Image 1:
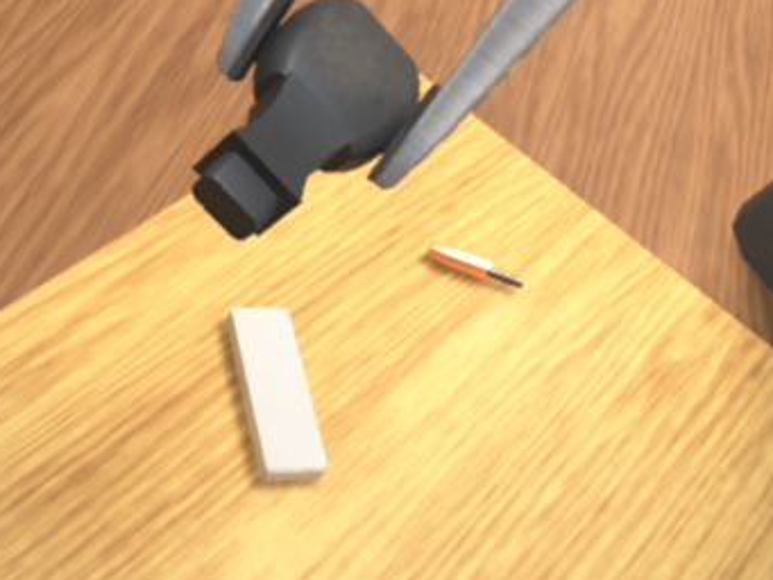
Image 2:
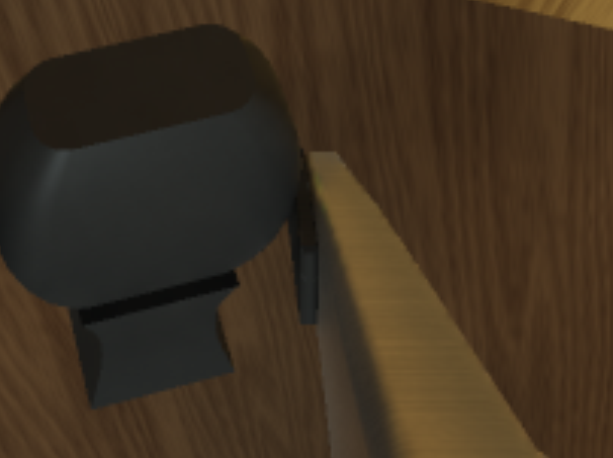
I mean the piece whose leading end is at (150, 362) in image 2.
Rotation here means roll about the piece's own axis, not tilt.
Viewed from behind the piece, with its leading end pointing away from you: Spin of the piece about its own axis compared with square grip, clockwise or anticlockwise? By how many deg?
15° anticlockwise
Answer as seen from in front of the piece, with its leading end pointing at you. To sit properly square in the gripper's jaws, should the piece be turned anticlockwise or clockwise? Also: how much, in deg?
15° anticlockwise
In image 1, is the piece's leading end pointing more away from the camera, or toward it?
toward
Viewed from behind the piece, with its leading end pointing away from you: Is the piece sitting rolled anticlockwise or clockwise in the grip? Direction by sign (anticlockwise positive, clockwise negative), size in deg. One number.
15
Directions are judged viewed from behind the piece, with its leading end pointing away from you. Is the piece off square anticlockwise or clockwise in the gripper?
anticlockwise
